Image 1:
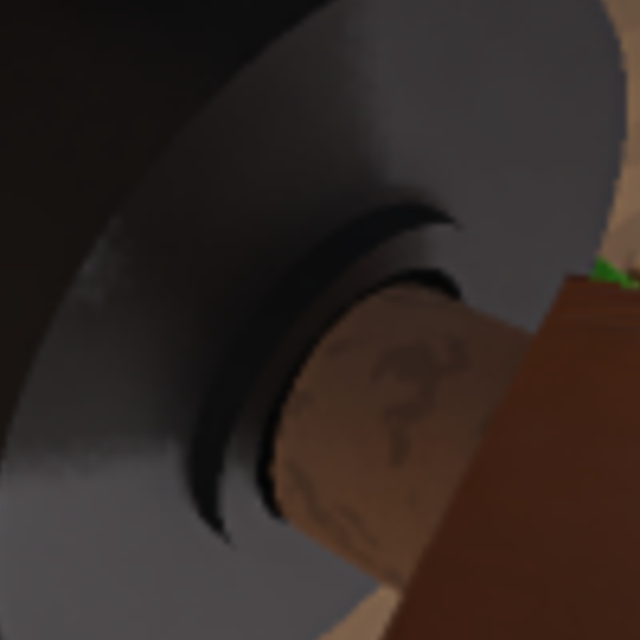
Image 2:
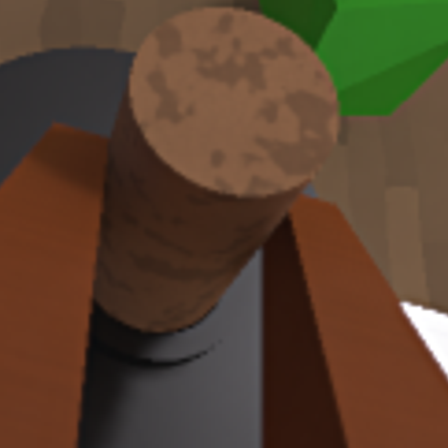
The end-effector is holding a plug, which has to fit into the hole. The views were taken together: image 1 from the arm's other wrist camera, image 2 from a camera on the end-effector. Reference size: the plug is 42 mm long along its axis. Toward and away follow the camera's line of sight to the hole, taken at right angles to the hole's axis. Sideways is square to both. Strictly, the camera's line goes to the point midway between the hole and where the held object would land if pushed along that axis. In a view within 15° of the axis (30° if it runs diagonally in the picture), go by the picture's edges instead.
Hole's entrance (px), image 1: [363, 397]
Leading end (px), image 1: [367, 412]
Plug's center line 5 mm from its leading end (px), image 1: [418, 438]
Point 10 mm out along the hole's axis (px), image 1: [460, 468]
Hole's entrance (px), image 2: [151, 255]
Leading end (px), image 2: [153, 260]
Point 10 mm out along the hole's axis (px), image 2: [179, 226]
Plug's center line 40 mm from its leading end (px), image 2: [231, 107]
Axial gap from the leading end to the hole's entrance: 1.7 mm
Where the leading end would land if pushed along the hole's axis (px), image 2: [148, 265]
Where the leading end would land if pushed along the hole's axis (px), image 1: [350, 400]

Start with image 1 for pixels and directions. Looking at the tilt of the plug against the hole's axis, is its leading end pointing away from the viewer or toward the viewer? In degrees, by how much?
Away, 5.1°

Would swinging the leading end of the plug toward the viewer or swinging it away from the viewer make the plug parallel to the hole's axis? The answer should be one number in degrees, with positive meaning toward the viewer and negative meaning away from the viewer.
5.1

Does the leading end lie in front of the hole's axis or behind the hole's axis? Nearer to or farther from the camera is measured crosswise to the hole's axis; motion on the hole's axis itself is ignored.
In front

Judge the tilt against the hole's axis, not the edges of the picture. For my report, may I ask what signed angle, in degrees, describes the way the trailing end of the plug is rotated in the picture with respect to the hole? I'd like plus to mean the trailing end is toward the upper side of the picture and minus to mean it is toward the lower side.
+7.2°

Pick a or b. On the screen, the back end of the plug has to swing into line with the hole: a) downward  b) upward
a
